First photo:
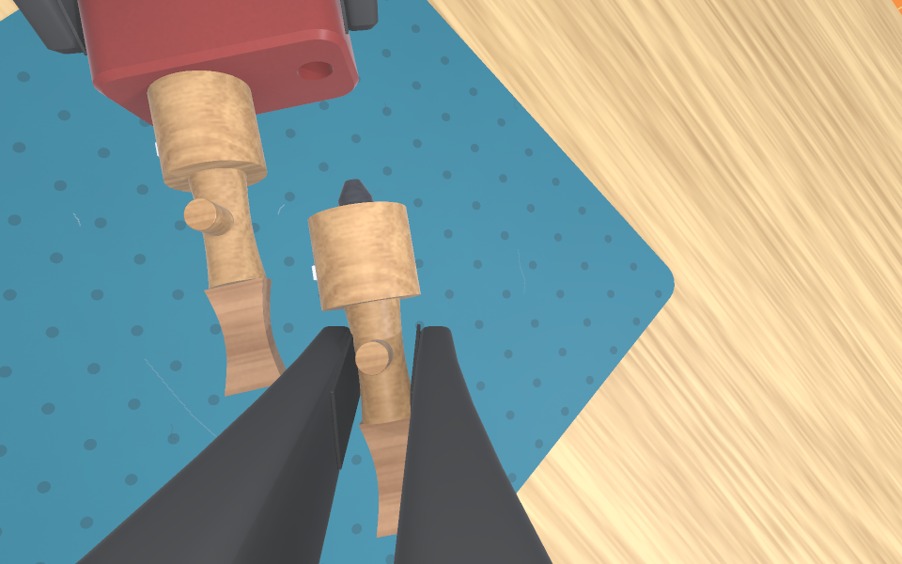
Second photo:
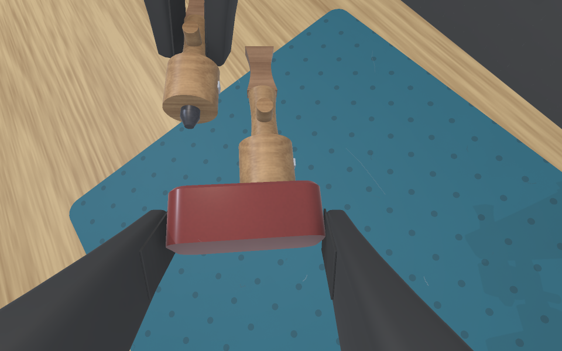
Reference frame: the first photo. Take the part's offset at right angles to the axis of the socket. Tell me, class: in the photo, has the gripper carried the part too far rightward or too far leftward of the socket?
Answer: It has carried it too far rightward.
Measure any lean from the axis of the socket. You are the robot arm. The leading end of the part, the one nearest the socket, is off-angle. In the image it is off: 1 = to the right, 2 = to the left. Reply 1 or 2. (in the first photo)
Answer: 1
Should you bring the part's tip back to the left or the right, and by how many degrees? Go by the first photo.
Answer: The left, 3°
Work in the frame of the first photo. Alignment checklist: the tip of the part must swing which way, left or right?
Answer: left
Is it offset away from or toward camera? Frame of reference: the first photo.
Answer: Toward
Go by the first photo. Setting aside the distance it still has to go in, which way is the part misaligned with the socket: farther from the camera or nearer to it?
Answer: Nearer
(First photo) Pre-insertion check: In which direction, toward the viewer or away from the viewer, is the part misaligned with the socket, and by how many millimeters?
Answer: Toward the viewer, 3 mm
